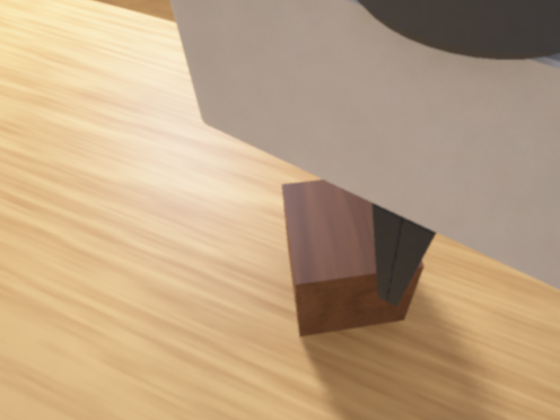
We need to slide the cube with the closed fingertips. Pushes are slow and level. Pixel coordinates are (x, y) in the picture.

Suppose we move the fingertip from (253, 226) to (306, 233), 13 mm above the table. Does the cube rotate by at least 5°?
Yes
